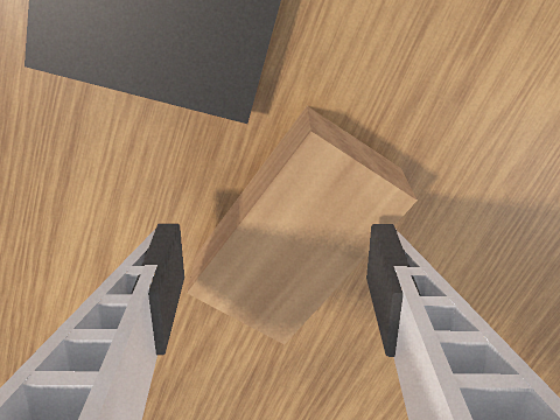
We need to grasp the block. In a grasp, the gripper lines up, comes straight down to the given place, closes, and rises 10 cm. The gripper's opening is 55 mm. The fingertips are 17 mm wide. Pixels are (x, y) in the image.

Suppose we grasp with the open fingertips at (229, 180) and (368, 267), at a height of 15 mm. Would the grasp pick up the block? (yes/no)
yes
